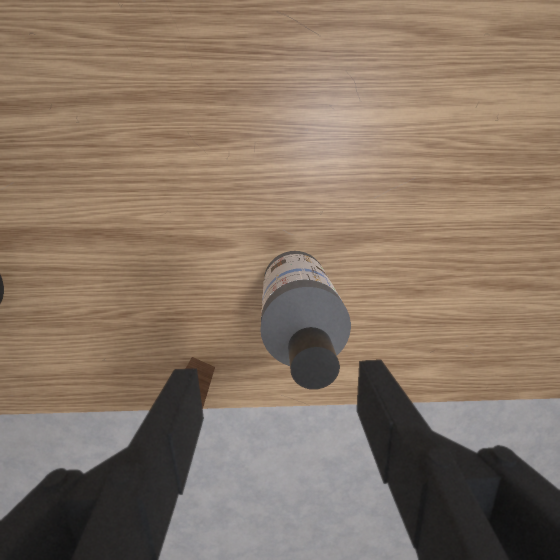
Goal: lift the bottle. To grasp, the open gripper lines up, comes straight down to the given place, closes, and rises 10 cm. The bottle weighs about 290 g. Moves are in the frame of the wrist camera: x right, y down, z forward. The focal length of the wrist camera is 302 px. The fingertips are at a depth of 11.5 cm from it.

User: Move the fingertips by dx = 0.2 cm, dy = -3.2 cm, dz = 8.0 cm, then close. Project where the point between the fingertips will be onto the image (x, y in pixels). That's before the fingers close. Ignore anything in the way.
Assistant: [282, 295]

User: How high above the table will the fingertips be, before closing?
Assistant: 12.1 cm

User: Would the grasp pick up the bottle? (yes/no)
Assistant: no
